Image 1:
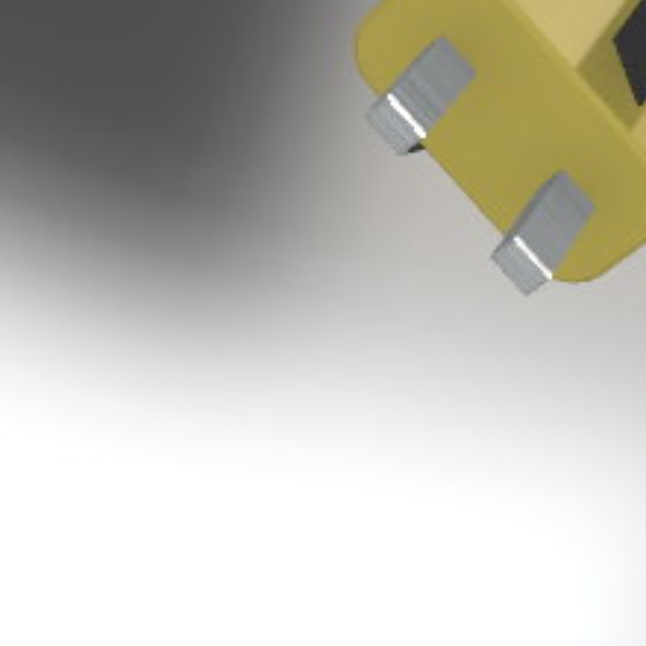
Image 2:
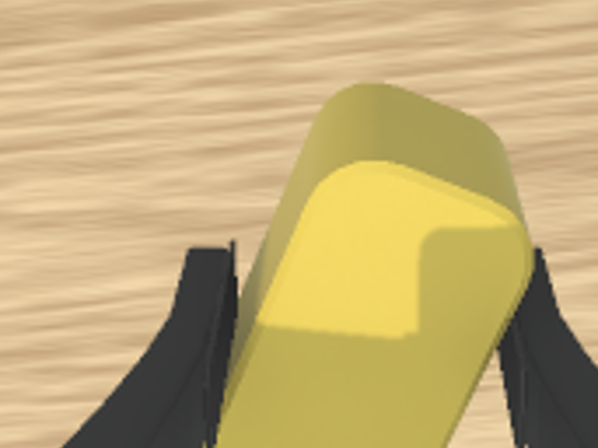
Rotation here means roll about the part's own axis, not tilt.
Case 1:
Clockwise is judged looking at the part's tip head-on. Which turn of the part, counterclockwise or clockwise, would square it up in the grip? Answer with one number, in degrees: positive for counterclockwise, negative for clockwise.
-23
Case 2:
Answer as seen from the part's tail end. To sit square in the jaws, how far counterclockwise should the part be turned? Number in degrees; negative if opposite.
+23
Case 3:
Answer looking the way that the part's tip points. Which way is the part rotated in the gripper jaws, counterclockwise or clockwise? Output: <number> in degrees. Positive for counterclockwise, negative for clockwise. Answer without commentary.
-23
